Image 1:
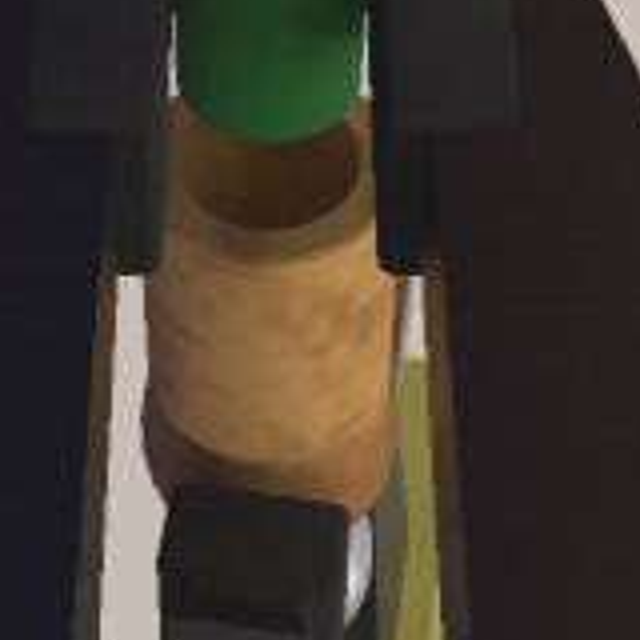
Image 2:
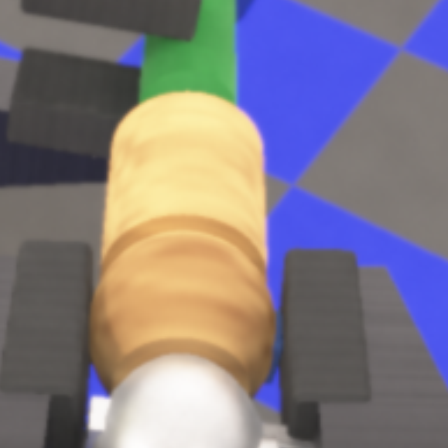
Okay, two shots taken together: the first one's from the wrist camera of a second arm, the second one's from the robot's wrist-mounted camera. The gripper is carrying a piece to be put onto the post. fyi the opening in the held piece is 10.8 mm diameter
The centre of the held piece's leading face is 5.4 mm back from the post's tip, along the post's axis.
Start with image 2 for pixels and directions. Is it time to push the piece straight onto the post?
Yes. It's lined up and straight, so push it straight on.
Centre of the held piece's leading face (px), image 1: (268, 158)
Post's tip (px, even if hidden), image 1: (268, 96)
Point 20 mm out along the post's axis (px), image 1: (268, 314)
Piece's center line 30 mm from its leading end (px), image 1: (268, 455)
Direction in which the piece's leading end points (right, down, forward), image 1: [0.00, -0.72, -0.69]
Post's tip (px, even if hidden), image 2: (187, 123)
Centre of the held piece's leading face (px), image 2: (187, 154)
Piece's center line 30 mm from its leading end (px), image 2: (181, 359)
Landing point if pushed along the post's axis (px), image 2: (188, 123)
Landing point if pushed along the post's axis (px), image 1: (269, 95)
